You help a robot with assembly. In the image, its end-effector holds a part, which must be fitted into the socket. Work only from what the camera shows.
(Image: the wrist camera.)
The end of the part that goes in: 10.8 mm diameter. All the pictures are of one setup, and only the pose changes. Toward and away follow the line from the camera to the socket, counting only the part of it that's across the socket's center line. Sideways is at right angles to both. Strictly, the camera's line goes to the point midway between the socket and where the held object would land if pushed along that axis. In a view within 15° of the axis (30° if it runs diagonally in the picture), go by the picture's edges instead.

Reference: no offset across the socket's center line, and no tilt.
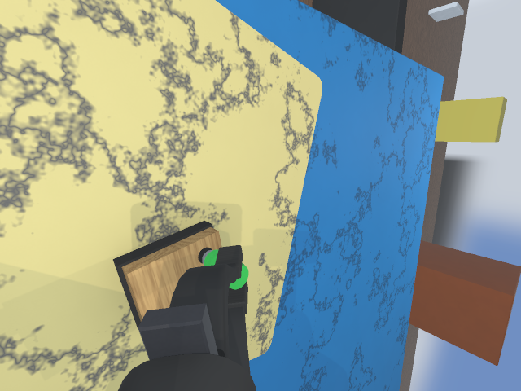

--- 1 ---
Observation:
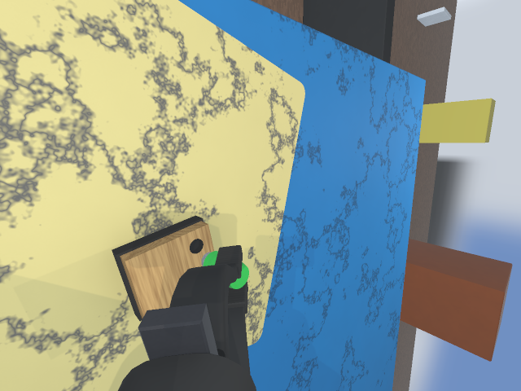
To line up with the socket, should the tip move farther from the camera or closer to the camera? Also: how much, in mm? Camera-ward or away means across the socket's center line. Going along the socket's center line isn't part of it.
Farther, 3.3 mm

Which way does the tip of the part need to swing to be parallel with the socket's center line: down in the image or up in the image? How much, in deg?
Up, 2 deg

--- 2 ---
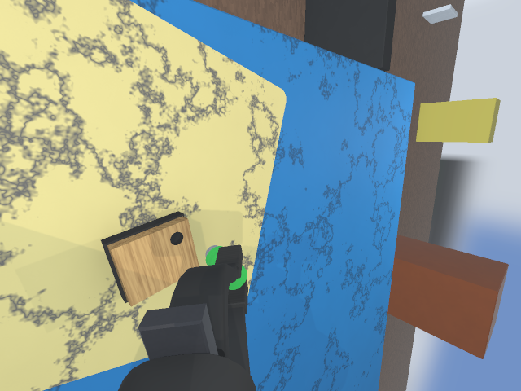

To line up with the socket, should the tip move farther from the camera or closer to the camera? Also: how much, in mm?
Farther, 5.2 mm

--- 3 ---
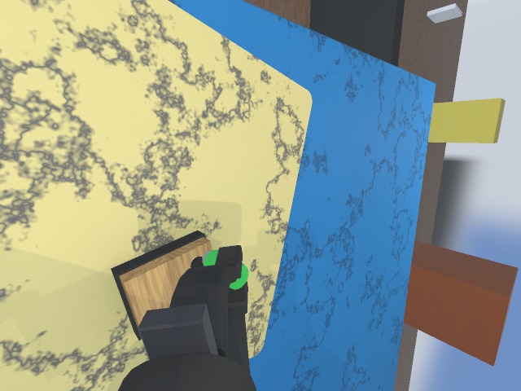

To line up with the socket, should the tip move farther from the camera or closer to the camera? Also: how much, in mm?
Farther, 8.3 mm

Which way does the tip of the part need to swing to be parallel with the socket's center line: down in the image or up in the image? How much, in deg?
0 deg

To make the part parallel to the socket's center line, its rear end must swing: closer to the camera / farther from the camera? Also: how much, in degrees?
0 deg

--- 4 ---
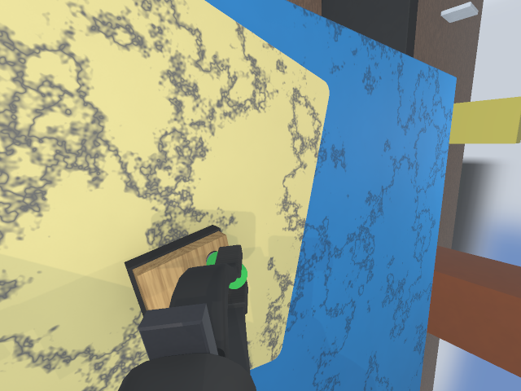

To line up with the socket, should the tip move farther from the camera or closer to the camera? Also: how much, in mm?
Farther, 1.6 mm

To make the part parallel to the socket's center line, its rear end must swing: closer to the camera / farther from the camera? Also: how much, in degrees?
Farther, 7 deg

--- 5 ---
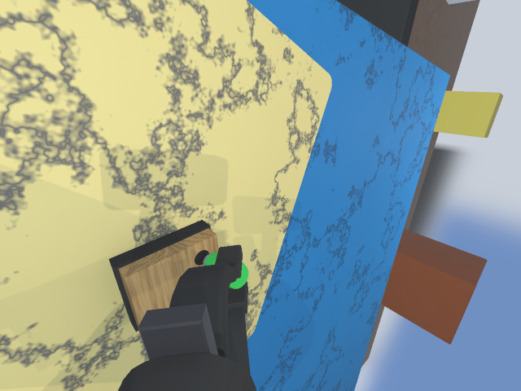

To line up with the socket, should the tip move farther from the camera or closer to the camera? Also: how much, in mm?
Closer, 0.9 mm

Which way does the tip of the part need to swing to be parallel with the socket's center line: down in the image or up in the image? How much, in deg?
Up, 7 deg

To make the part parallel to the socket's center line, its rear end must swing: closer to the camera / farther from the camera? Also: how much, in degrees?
Farther, 13 deg

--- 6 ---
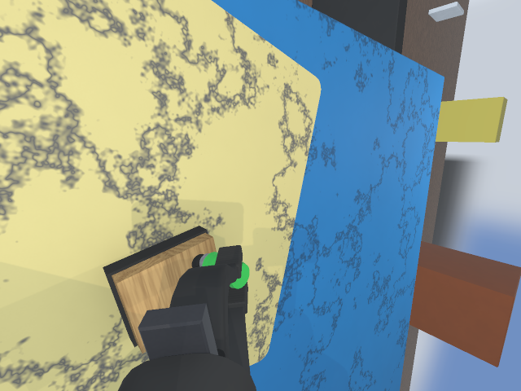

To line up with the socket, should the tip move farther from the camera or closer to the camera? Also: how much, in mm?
Closer, 1.8 mm

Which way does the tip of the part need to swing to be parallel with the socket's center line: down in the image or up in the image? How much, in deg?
Up, 7 deg

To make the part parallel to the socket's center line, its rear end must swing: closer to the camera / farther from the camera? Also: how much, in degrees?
Closer, 2 deg

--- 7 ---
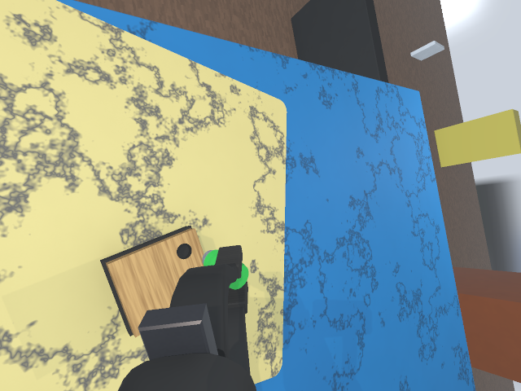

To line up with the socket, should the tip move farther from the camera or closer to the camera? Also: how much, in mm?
Closer, 7.0 mm

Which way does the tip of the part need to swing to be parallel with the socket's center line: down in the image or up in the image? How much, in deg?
Down, 14 deg

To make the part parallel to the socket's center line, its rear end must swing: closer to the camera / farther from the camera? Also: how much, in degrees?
Closer, 11 deg
